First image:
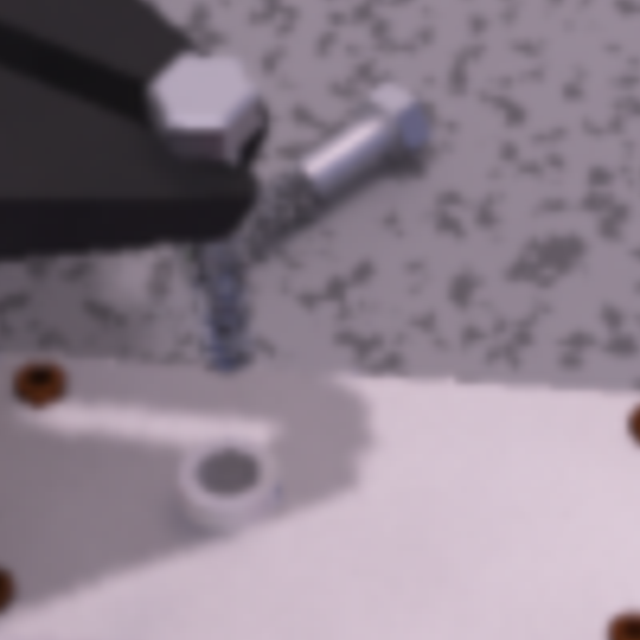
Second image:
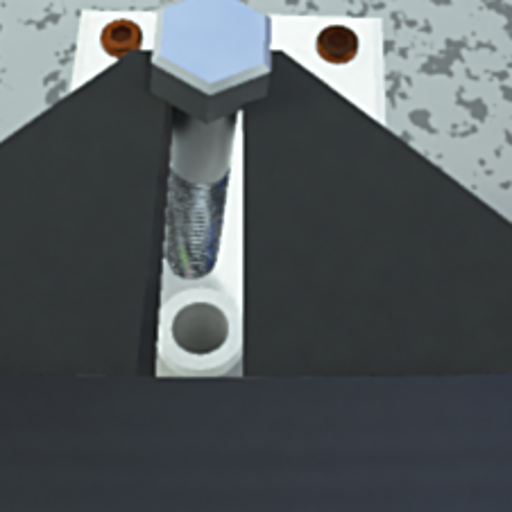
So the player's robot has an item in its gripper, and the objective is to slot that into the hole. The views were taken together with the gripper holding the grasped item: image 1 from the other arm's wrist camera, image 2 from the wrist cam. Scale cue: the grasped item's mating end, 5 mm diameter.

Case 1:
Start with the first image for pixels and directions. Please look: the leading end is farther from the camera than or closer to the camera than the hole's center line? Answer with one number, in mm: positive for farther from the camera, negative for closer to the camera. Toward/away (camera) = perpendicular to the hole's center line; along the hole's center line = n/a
0

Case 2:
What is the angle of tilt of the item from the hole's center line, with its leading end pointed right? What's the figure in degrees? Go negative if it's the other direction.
+1

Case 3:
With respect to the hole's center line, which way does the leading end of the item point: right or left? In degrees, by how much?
Right, 1 deg

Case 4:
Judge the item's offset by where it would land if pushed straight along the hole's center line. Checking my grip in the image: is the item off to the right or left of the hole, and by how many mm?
Right, 1 mm

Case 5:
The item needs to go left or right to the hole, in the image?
Left

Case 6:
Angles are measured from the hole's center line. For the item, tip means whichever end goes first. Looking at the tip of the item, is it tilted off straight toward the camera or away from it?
Away

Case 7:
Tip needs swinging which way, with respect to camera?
Toward the camera.
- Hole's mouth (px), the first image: (228,472)
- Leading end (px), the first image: (228,353)
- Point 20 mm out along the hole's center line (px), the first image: (214,310)
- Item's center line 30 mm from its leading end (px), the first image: (204,109)
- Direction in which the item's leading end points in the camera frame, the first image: [0.03, 0.66, 0.75]
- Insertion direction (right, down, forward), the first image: [0.03, 0.72, 0.69]
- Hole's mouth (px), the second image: (200,328)
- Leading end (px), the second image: (190,256)
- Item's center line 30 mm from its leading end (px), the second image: (211,57)
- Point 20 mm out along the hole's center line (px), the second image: (193,235)
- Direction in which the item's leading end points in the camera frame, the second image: [-0.08, 0.53, 0.85]
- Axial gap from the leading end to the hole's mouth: 14 mm
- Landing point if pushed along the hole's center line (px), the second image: (195,320)
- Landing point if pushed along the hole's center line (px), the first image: (238,469)
